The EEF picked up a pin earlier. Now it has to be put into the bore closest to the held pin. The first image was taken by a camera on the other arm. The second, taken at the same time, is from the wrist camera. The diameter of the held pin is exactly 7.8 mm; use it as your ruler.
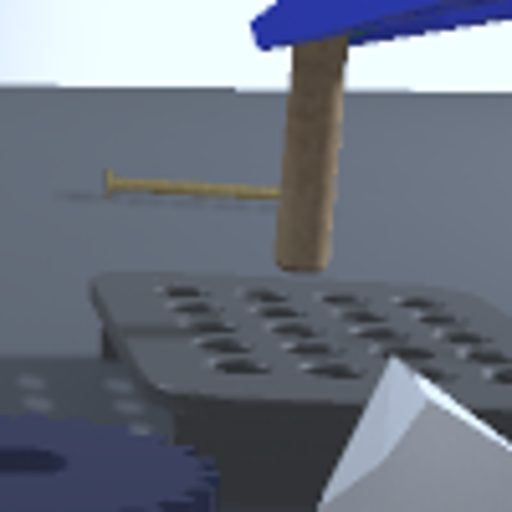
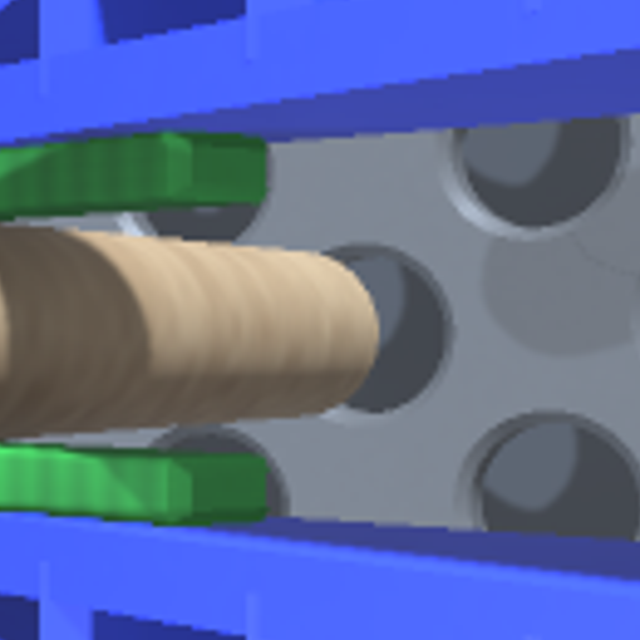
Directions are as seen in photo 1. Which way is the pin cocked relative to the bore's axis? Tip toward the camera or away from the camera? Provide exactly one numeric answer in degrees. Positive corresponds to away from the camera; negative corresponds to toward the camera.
0

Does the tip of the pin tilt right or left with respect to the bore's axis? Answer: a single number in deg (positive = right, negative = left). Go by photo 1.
0

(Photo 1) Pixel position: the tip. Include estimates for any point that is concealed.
(300, 270)

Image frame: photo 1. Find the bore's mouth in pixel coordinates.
(294, 329)

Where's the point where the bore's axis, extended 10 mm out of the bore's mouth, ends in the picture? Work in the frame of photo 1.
(301, 259)

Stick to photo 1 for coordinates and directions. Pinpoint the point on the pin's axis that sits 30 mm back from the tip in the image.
(319, 59)

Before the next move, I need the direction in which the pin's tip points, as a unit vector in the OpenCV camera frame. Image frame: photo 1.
[-0.09, 1.00, 0.04]

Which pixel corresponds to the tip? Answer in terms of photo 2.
(304, 334)

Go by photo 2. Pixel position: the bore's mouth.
(361, 335)

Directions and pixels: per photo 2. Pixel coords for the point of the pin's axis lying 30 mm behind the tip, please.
(24, 331)

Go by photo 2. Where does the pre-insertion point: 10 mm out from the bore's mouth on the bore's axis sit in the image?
(293, 334)

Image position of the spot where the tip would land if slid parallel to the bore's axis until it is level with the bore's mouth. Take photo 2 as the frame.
(361, 335)

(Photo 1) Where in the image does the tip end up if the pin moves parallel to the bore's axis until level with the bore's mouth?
(294, 329)

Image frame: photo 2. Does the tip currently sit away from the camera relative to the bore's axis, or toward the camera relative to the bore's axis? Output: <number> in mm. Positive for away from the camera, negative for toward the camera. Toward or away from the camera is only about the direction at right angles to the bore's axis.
0.0
